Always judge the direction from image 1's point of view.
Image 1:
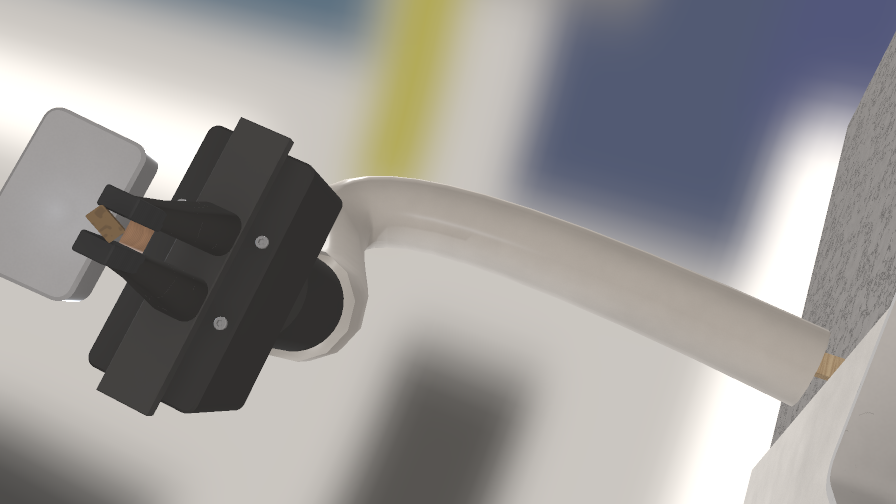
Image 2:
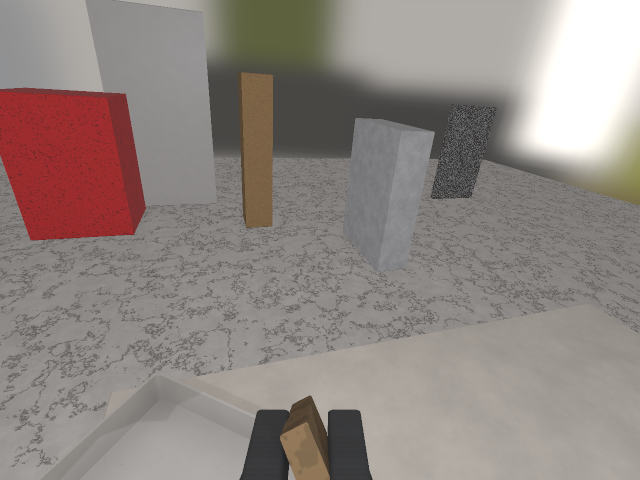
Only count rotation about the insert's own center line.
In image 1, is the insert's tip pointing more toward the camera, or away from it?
Toward

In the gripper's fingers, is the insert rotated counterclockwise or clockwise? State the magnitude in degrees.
25° clockwise
